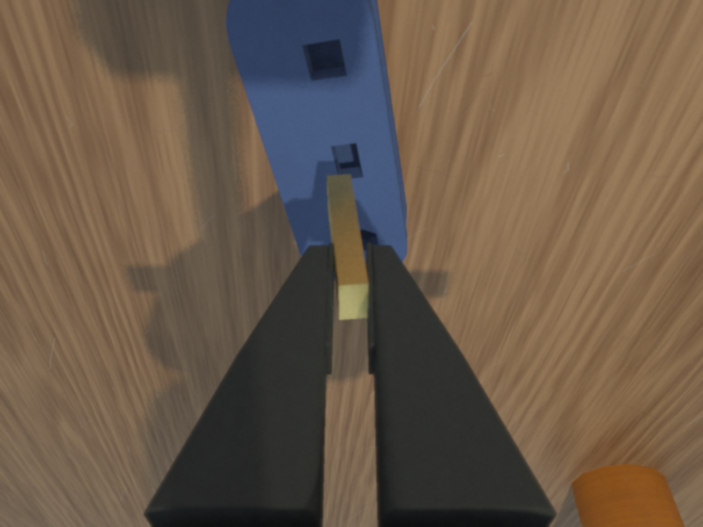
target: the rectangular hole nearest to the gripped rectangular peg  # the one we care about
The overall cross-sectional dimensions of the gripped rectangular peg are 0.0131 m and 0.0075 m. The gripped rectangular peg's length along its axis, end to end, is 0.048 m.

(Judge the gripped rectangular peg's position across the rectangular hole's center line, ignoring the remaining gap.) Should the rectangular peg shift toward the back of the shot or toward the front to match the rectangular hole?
Toward the back

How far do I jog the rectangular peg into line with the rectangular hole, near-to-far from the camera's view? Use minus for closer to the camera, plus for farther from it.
+4.8 mm

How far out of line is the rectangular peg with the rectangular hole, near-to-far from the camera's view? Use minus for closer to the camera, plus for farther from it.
-4.8 mm

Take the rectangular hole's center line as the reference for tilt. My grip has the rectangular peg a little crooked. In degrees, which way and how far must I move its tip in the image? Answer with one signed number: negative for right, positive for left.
-9°

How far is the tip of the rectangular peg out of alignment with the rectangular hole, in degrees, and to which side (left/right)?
9 degrees, left

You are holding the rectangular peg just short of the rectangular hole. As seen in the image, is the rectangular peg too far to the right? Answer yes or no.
No

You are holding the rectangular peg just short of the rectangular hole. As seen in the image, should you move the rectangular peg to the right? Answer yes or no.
Yes

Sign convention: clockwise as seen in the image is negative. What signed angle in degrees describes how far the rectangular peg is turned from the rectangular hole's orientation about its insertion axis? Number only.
-10

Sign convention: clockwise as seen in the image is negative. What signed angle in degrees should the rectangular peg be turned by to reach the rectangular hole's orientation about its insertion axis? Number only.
10
